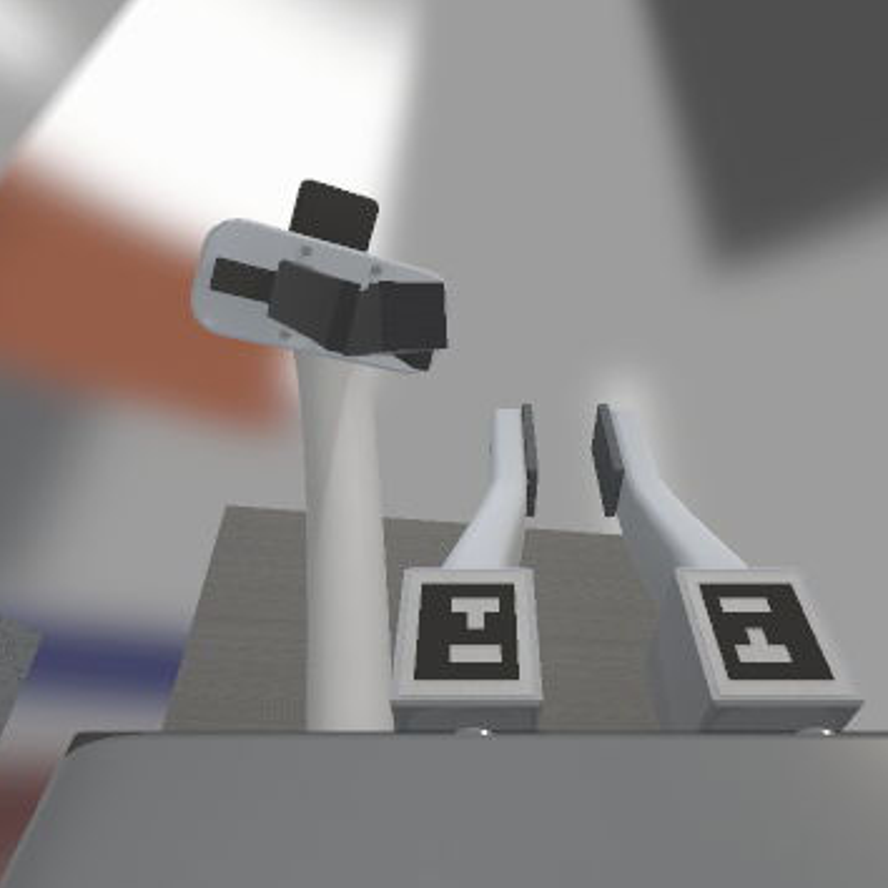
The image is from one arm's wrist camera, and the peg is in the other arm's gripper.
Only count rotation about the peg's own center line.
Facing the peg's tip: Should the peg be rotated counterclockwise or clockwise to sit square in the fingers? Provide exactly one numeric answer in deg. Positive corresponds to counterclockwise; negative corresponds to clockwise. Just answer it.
-14

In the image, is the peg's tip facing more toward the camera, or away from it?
Toward

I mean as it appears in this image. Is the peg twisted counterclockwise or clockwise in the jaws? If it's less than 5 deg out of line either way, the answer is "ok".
Counterclockwise
